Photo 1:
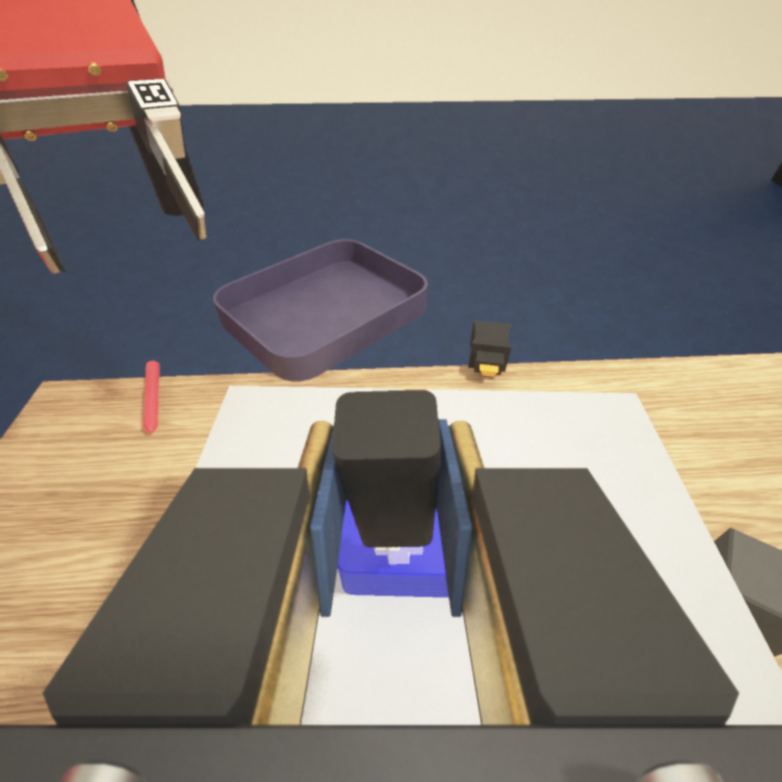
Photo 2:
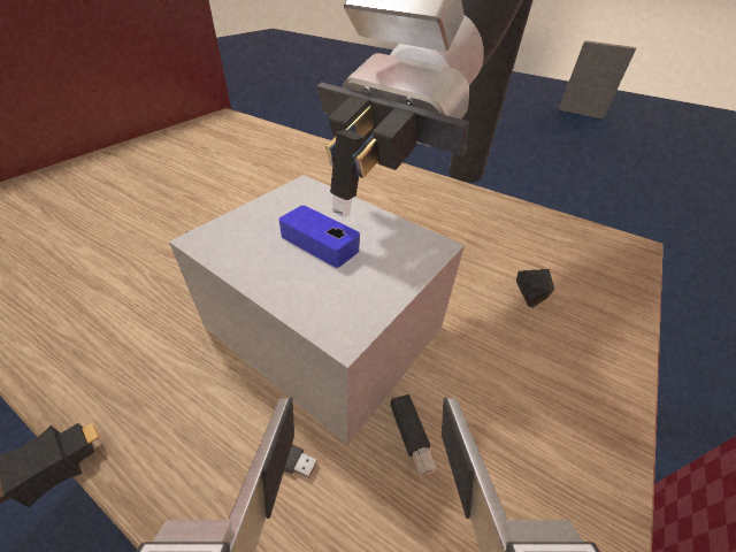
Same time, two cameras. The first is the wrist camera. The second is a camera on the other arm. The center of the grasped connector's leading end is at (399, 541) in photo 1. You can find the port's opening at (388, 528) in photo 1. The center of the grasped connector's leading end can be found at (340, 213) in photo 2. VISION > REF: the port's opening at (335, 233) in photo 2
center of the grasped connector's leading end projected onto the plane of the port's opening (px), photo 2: (340, 226)
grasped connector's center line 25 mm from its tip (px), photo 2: (344, 180)
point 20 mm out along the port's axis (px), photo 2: (335, 209)

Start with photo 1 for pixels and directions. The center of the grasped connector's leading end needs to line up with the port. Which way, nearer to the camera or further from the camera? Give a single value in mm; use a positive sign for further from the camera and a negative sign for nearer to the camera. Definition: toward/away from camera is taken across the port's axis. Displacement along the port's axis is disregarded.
9.1

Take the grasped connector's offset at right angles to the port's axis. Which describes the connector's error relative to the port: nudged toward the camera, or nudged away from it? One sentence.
It's nudged toward the camera.
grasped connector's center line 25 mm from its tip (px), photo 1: (394, 503)

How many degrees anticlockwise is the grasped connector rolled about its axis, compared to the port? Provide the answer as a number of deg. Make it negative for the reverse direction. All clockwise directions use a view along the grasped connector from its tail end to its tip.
1.5

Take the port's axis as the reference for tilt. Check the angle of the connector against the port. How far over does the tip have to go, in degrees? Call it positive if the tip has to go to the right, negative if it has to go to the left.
-2.8°

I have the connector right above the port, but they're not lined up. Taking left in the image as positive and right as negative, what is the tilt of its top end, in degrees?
2.8°
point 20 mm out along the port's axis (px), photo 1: (388, 491)
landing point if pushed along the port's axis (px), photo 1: (398, 559)
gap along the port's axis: 11.0 mm

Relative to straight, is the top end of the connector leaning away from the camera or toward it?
It leans 7.8 degrees toward the camera.

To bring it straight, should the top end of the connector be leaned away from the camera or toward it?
Lean it 7.8 degrees away from the camera.

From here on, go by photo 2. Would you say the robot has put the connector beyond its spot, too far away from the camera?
Yes

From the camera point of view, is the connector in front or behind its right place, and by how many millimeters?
Behind, 8.8 mm
